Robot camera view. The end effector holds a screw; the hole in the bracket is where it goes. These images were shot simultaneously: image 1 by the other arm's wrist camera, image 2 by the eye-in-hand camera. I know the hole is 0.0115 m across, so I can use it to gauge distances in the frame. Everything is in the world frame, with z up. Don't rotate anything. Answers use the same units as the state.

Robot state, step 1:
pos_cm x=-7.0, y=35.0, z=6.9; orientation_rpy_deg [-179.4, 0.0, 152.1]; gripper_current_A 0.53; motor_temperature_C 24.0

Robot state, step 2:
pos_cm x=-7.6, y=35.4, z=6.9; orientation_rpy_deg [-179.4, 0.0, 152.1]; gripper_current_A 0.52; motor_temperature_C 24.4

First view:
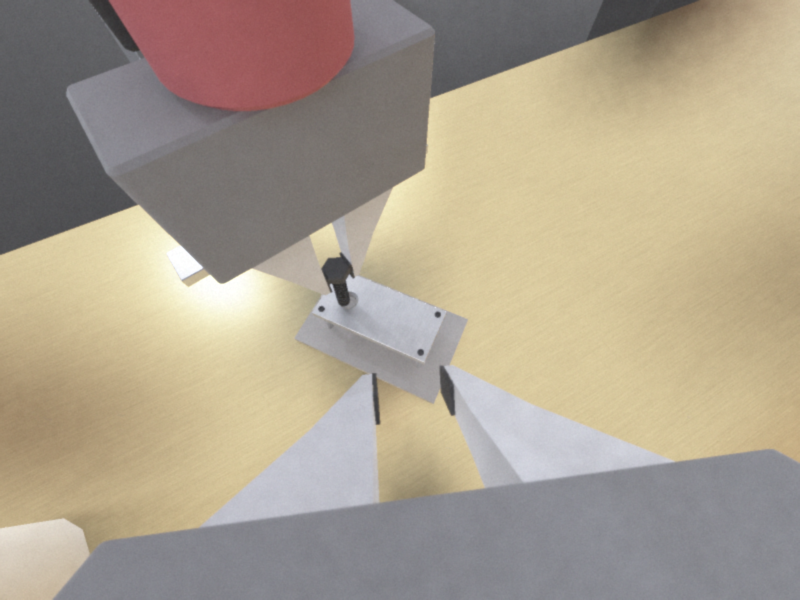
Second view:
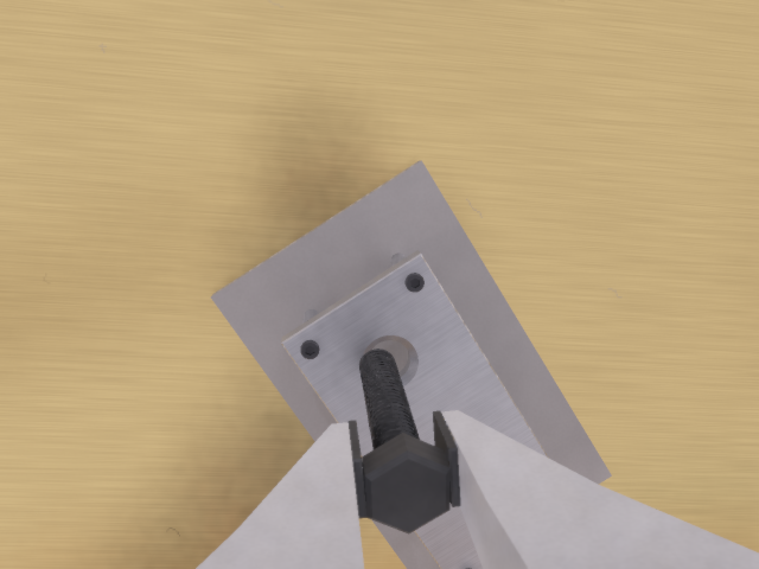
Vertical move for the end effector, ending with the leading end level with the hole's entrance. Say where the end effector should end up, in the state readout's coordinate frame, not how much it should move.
x=-7.6, y=35.4, z=6.7
